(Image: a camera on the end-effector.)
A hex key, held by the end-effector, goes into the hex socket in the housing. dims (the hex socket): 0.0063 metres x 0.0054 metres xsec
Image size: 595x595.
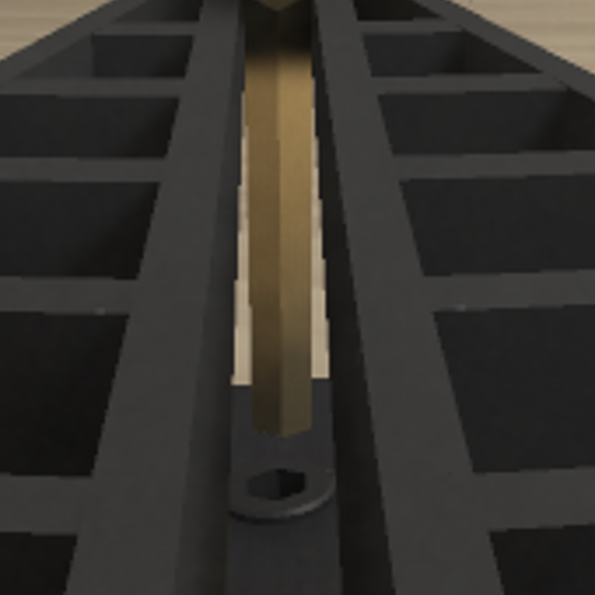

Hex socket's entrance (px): [276, 484]
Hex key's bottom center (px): [282, 422]
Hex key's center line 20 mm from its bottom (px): [279, 221]
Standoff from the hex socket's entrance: 8.0 mm
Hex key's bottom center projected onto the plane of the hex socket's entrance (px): [290, 498]
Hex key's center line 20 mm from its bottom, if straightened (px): [259, 211]
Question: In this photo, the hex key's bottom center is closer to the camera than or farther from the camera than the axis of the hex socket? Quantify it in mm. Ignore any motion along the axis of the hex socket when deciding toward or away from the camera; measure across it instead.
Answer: 2.8 mm closer
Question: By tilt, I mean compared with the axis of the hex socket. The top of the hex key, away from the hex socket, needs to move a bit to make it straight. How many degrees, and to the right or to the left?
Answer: 5° to the left
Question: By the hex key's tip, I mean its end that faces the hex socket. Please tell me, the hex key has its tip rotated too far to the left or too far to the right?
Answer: Too far to the left.
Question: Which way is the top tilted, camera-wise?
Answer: Toward the camera.
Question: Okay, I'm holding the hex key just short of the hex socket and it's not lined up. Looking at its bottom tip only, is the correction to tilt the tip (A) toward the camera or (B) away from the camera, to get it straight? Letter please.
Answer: A
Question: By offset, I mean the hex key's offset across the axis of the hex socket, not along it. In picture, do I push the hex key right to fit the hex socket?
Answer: No
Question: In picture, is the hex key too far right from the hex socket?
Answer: Yes
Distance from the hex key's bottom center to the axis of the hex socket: 3.1 mm
